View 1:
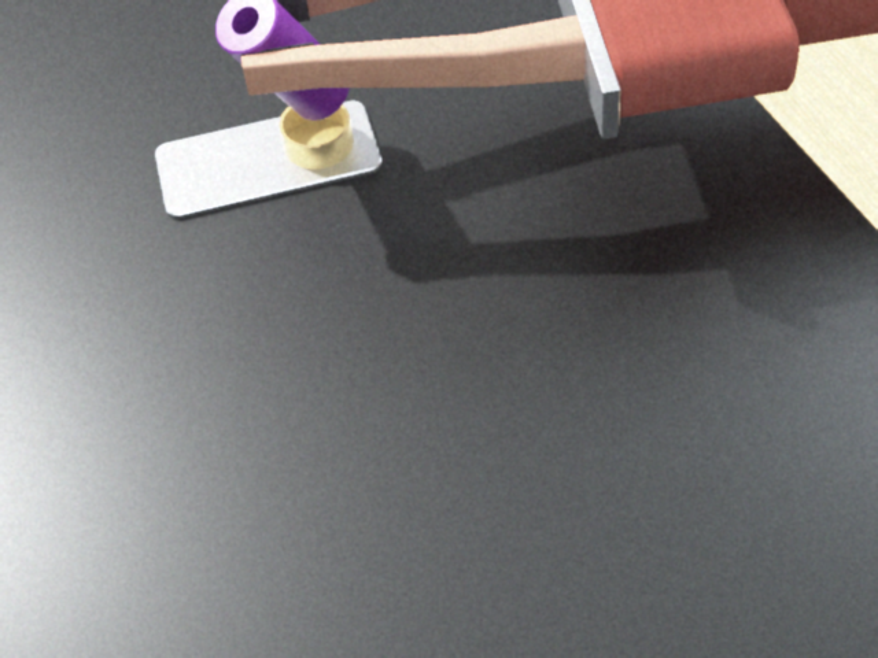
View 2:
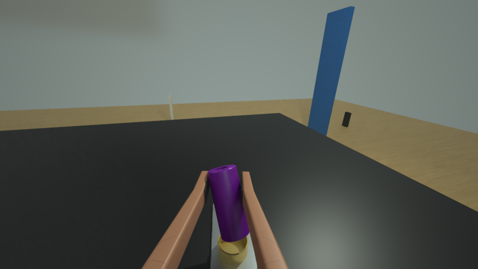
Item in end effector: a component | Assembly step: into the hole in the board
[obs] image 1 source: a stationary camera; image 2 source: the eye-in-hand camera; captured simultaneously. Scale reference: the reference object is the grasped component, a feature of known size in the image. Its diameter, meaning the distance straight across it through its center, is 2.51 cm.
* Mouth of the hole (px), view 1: [314, 121]
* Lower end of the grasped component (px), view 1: [320, 90]
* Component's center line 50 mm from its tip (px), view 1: [254, 29]
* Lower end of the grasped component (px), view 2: [235, 233]
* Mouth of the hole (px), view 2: [233, 240]
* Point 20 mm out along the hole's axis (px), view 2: [233, 223]
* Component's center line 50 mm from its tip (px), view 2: [223, 175]
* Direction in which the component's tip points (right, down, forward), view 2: [0.21, 0.98, -0.02]
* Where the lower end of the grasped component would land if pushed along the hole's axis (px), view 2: [235, 244]
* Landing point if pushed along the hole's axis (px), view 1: [325, 116]

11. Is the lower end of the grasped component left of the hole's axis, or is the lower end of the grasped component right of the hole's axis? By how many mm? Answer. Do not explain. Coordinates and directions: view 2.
Right, 1.9 mm

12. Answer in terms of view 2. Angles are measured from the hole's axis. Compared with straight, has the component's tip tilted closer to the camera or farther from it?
Closer to the camera.

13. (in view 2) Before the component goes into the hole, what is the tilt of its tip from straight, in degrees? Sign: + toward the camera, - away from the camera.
+23°

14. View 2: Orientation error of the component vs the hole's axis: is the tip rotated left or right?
Right

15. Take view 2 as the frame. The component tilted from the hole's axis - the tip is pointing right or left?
Right

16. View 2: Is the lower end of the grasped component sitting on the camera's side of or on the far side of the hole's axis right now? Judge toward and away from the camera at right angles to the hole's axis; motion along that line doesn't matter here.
Camera's side

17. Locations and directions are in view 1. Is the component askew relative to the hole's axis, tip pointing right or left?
Right

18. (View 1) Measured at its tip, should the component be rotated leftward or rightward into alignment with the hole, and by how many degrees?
Leftward, 23°
